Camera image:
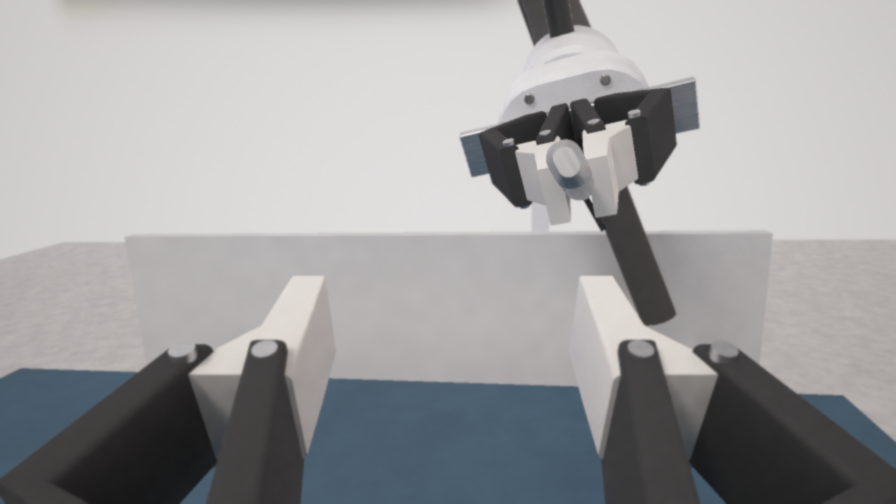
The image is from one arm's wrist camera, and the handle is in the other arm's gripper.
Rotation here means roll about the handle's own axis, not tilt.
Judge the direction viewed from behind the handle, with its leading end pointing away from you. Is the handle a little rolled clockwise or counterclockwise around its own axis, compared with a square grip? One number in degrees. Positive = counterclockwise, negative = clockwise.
-19.1
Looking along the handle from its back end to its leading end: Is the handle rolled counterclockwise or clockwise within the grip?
clockwise
